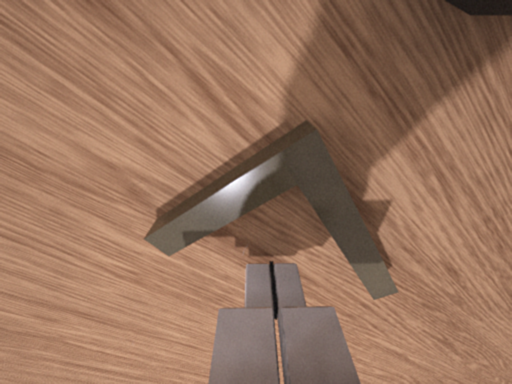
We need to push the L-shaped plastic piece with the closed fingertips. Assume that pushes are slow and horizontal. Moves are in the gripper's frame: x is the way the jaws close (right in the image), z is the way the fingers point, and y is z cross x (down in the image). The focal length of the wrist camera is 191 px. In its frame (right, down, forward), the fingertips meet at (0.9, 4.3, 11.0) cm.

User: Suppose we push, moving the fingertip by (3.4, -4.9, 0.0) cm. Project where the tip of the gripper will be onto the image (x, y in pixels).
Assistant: (353, 194)

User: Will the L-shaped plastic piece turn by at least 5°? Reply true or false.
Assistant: true
